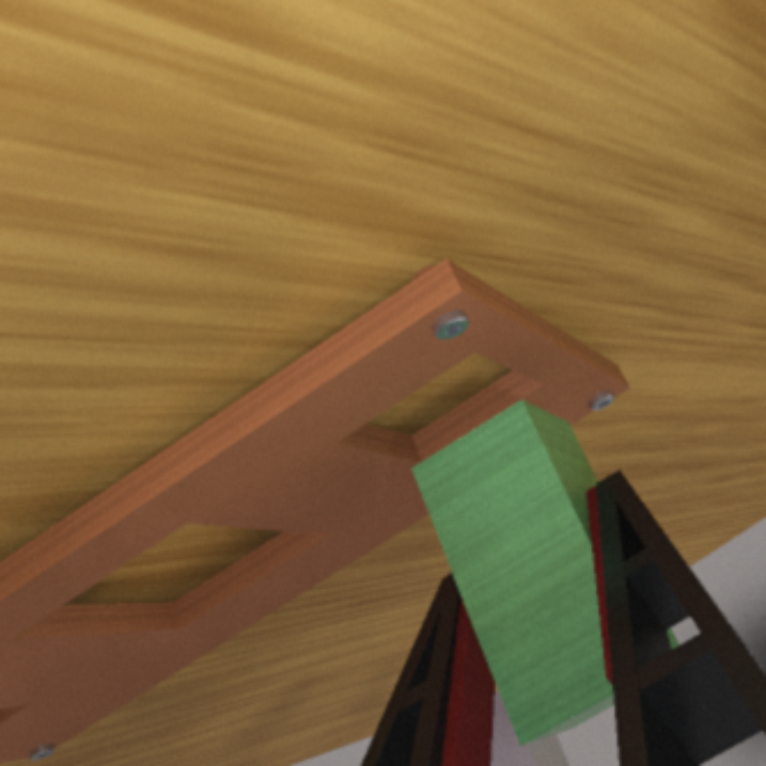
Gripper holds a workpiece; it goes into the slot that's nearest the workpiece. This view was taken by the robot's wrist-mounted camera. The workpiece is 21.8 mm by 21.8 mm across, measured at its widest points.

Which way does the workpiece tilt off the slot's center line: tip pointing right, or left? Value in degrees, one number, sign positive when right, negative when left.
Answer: 0.0

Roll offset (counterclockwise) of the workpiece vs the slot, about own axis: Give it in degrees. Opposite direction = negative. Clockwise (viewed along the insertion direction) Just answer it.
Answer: -1.7

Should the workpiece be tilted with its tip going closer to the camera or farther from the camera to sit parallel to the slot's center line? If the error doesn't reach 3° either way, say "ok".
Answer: ok

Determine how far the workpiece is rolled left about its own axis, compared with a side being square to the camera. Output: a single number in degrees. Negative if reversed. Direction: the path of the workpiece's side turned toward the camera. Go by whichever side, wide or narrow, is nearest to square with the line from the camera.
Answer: 18.3

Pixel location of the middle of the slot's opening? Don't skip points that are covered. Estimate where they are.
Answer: (446, 412)

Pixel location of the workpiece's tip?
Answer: (493, 443)

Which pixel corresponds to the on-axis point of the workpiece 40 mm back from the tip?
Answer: (598, 679)

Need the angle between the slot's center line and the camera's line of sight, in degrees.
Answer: 68.6°

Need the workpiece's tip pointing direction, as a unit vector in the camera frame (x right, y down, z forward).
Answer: [-0.42, -0.76, 0.49]

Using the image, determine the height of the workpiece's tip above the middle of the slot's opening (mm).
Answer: 8.8 mm

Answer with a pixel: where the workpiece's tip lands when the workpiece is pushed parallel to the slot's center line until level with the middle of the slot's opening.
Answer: (474, 399)

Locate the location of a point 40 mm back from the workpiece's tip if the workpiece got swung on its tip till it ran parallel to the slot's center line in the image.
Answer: (598, 679)
